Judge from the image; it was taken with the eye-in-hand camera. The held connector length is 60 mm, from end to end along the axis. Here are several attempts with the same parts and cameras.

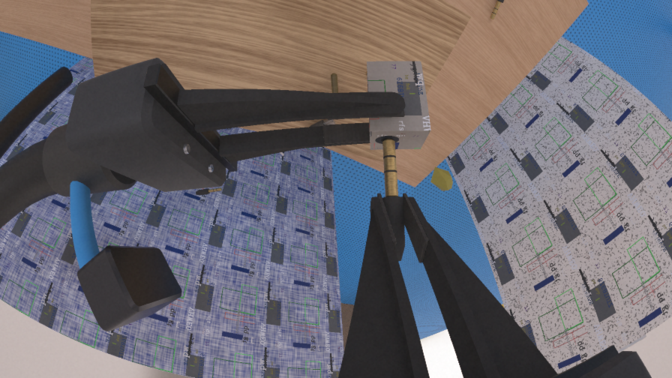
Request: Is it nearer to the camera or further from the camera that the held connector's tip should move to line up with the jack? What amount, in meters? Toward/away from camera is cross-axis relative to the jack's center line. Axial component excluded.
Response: Further, 0.0029 m
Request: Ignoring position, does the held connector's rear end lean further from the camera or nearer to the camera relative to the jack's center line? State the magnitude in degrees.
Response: Nearer, 2°
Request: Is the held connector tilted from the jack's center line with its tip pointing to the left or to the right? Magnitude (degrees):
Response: Left, 1°
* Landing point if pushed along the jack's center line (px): (388,138)
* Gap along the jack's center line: 0.0013 m

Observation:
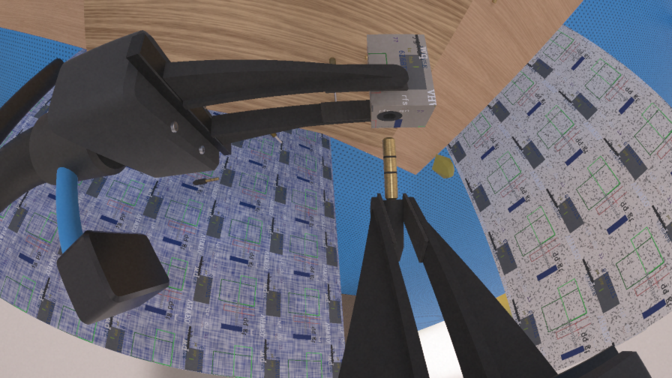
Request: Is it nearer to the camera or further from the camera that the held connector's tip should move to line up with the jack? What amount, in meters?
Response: Nearer, 0.0031 m
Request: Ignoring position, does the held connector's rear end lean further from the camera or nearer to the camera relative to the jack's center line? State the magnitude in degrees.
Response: Further, 8°
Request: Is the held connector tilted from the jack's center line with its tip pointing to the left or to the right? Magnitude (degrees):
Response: 0°
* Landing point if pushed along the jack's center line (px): (387,118)
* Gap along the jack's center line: 0.0102 m
